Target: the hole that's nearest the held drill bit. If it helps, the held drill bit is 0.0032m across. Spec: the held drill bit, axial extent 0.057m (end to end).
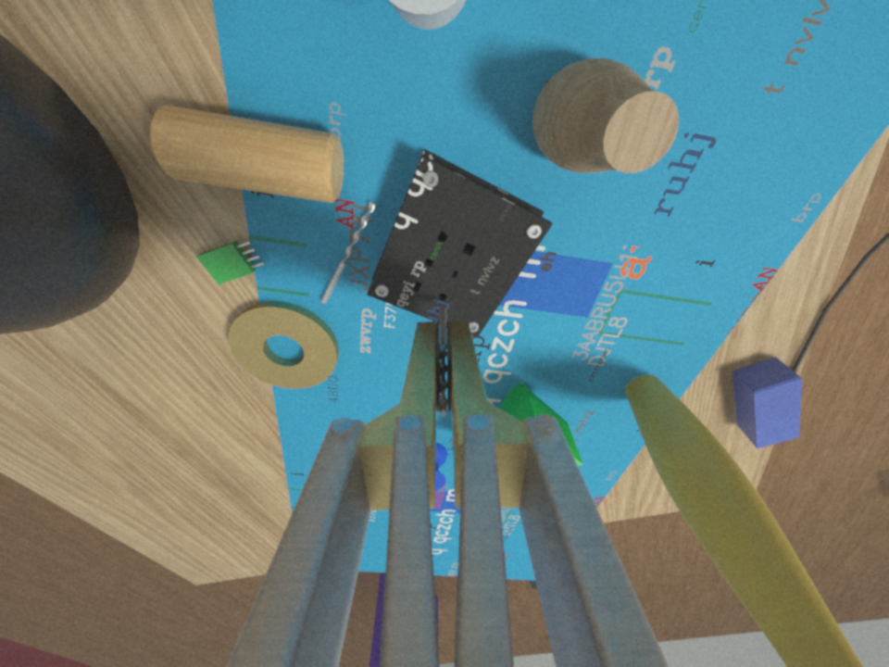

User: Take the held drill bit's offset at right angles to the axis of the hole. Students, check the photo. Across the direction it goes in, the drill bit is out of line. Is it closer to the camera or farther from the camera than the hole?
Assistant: Farther
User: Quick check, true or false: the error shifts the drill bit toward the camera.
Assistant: False
